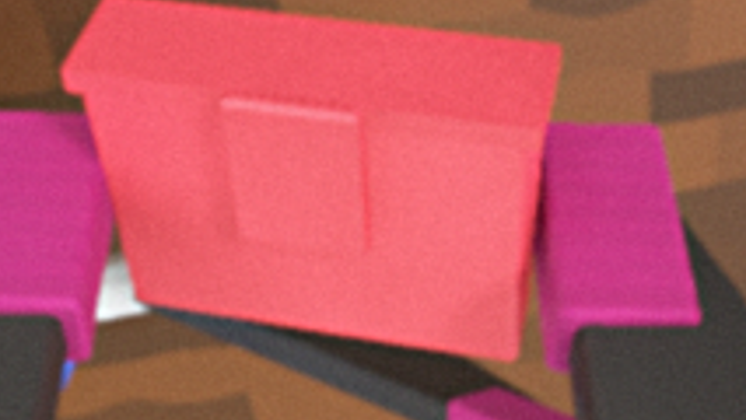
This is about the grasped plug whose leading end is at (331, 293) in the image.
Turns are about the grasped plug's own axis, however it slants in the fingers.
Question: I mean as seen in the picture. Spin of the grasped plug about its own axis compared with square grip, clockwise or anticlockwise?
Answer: Clockwise
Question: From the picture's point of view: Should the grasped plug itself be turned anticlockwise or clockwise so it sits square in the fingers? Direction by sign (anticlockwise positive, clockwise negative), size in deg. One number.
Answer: +13
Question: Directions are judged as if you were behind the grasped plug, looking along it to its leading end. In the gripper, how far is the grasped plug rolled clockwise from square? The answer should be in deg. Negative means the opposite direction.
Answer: +13
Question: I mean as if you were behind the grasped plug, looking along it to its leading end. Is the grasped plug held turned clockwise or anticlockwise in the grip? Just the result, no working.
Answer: Clockwise
